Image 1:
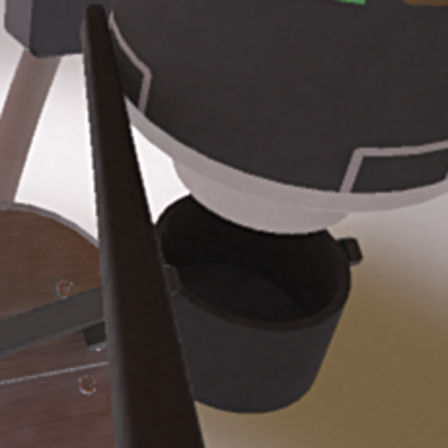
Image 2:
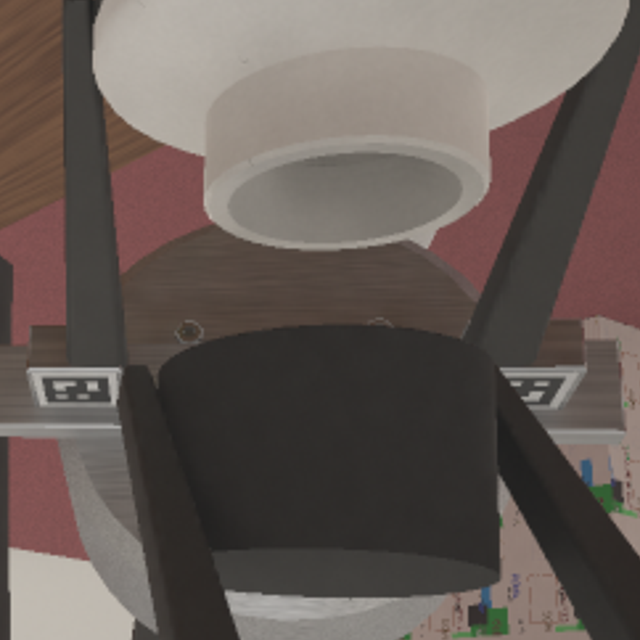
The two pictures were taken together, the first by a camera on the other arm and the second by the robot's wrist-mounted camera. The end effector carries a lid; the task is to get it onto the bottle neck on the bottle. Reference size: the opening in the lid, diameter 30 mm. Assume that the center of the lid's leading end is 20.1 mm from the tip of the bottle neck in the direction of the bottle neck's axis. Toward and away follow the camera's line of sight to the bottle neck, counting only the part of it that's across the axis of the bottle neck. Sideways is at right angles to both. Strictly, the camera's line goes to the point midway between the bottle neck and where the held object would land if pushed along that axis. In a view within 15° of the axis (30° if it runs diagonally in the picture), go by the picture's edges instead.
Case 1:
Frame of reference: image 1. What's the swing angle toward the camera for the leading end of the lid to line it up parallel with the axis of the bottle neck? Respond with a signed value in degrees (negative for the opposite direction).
1

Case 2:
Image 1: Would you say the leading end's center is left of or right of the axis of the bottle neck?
Right

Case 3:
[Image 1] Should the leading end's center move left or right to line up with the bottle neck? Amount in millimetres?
1.8 mm left

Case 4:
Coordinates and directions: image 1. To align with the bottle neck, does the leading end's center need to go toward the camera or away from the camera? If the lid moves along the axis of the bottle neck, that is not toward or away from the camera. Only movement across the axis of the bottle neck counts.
Toward

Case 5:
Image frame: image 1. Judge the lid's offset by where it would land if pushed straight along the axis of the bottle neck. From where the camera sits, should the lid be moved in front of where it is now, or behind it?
in front

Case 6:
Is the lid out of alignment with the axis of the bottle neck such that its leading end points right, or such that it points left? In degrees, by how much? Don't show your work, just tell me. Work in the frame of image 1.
0°
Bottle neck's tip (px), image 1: (262, 169)
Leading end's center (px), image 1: (249, 253)
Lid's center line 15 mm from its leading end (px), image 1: (232, 310)
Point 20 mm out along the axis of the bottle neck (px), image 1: (237, 254)
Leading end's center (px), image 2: (319, 373)
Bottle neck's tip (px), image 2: (341, 201)
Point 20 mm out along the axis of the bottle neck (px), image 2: (341, 373)
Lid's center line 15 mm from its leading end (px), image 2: (319, 509)
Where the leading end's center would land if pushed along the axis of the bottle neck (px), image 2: (319, 200)
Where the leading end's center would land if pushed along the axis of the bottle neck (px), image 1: (275, 167)

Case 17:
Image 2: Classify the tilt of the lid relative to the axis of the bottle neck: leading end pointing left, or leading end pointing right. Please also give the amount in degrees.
0°
